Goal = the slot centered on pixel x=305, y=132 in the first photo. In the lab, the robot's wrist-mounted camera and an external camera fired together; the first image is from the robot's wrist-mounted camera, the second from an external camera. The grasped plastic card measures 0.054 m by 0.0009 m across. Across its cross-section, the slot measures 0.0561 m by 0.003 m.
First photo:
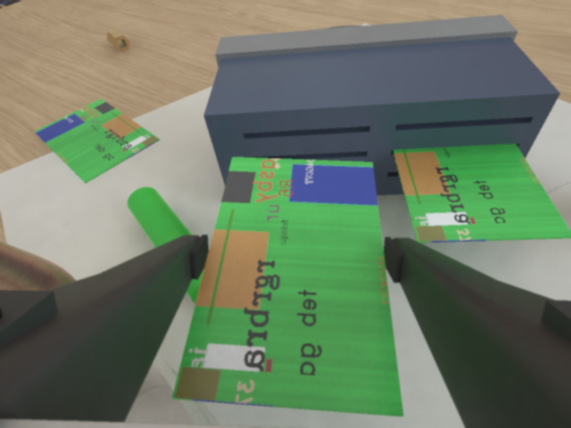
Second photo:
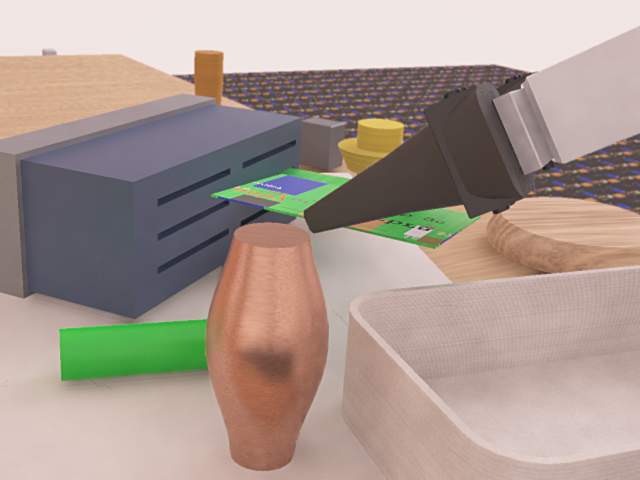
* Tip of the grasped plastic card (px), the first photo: [301, 160]
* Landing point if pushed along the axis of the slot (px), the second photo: [194, 174]
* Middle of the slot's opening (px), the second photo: [196, 186]
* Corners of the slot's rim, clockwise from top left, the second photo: [157, 199], [230, 167], [230, 174], [157, 206]
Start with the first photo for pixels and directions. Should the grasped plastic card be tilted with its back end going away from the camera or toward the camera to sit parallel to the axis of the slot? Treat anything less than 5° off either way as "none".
none
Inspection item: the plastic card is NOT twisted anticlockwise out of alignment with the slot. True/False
True
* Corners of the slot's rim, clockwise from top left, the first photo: [242, 133], [370, 126], [369, 131], [243, 138]
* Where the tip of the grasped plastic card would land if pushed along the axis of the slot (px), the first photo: [301, 122]
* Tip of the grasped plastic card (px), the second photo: [248, 184]
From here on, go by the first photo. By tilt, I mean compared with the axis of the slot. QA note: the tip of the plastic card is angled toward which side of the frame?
Right
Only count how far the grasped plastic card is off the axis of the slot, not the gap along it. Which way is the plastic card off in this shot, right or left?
It's off to the left.
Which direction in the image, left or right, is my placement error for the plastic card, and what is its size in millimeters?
Left, 2 mm
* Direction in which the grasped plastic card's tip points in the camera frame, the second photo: [-0.89, -0.22, 0.40]
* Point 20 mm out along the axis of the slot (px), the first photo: [306, 162]
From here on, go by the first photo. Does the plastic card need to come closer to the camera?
No.
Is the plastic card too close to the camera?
Yes.
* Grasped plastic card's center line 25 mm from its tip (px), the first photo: [298, 209]
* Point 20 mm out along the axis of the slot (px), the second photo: [239, 194]
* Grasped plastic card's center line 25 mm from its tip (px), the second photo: [305, 197]
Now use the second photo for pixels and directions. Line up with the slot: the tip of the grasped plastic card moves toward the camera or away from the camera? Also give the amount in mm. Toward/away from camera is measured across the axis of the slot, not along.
Away, 3 mm
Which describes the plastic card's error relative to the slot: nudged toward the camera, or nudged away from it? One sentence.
It's nudged toward the camera.
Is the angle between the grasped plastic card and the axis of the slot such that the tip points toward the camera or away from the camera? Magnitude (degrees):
Away, 2°
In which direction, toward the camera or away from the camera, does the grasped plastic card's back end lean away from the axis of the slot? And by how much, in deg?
Toward, 2°
